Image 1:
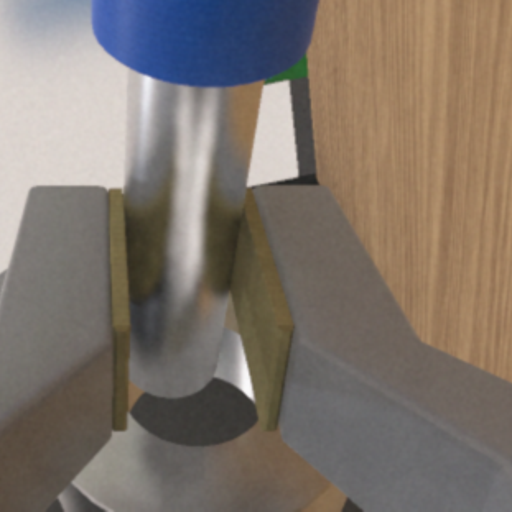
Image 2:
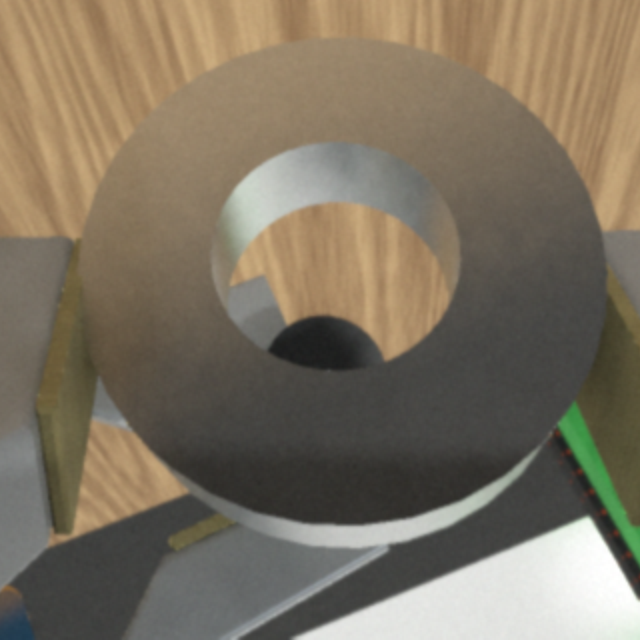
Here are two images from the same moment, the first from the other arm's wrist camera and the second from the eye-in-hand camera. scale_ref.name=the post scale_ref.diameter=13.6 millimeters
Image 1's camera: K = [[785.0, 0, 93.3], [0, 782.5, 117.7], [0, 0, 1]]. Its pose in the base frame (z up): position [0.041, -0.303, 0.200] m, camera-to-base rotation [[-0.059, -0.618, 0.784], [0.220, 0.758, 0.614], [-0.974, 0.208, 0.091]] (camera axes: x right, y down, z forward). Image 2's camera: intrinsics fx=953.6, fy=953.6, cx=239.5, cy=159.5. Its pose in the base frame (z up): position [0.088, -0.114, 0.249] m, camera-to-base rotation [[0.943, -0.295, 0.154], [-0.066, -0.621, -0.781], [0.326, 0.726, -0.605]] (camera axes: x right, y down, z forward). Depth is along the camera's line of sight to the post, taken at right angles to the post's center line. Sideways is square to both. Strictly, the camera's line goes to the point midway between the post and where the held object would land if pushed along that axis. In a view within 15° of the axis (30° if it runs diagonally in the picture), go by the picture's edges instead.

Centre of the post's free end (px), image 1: [168, 353]
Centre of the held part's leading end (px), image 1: [194, 379]
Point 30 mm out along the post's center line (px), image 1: [157, 465]
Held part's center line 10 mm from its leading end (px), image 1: [195, 421]
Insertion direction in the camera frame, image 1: [0.00, -0.79, -0.62]
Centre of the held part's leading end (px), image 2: [336, 300]
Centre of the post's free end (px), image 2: [325, 375]
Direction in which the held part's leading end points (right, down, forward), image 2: [0.11, 0.49, 0.87]
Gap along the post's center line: 9.9 mm
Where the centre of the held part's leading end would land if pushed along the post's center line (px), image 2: [327, 328]
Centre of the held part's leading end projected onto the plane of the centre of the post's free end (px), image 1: [199, 338]
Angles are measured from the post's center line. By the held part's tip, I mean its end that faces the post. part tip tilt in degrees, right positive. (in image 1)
-6
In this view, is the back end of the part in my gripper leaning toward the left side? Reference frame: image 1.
No
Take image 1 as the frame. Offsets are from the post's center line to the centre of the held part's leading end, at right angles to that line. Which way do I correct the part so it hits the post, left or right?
left
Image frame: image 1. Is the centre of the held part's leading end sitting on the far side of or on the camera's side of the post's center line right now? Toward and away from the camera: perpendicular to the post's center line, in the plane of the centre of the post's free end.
Far side
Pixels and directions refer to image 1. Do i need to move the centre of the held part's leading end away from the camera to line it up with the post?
No
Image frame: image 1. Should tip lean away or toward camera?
toward
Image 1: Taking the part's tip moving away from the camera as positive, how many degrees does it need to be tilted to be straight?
-4°
